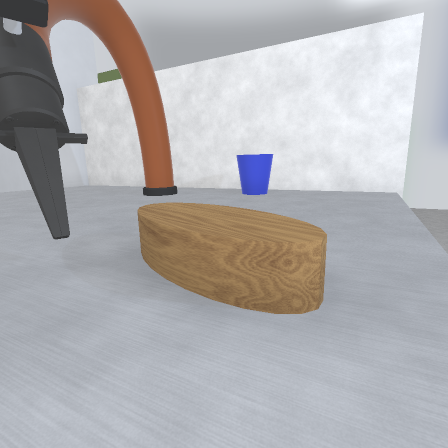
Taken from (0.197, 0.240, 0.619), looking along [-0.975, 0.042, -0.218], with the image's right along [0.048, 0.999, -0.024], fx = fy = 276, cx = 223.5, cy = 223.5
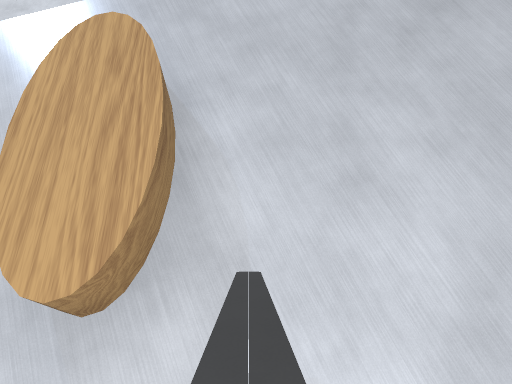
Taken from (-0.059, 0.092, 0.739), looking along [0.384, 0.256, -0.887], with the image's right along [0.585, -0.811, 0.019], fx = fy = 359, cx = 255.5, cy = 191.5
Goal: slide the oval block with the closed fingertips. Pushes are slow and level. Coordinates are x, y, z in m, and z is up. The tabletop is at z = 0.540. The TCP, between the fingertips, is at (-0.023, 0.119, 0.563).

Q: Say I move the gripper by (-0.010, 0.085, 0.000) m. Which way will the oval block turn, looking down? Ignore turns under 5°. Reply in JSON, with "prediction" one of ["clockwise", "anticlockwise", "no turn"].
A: {"prediction": "clockwise"}

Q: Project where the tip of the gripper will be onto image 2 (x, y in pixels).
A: (110, 199)

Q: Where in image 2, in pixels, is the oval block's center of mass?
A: (98, 145)
